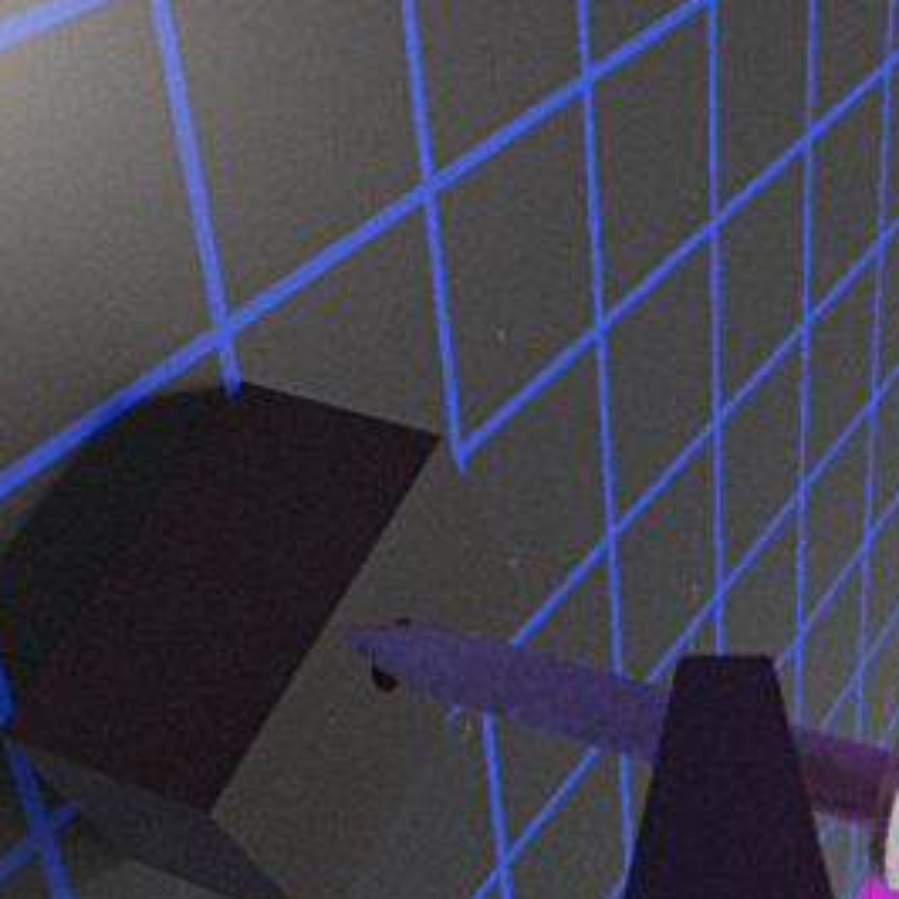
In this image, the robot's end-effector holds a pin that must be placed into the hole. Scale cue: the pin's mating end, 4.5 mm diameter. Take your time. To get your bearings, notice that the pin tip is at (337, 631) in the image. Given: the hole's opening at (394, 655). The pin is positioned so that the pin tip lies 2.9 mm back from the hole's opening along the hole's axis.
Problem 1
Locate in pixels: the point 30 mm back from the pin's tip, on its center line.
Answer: (770, 757)

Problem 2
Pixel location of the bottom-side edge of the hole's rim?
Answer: (381, 692)

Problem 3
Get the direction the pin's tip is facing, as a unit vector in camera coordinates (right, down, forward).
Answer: [-0.91, -0.22, 0.37]

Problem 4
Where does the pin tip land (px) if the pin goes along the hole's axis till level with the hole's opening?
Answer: (300, 619)

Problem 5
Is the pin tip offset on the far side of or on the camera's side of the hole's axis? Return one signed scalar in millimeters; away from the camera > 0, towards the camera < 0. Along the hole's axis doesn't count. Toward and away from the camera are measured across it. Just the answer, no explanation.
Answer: -12.7

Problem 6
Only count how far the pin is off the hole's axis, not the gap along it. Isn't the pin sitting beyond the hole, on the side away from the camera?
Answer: No

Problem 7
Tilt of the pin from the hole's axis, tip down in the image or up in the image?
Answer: down

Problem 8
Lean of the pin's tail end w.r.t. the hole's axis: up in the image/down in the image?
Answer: up

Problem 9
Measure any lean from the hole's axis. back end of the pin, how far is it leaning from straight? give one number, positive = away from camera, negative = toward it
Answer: -2°

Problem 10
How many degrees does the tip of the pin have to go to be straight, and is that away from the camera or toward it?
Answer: 2°, toward the camera
